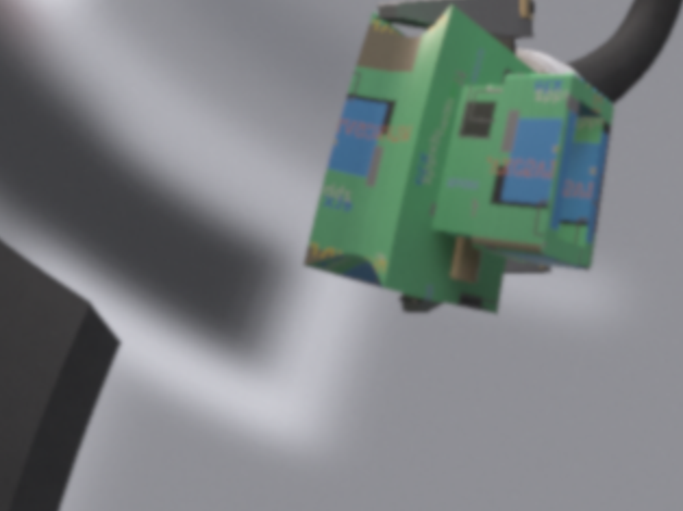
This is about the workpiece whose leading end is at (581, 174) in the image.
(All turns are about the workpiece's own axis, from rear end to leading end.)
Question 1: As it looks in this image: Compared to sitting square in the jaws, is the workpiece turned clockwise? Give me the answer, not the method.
yes

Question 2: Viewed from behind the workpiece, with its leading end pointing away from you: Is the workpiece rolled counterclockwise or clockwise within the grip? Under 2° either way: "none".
counterclockwise

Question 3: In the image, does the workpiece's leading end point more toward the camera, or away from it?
toward
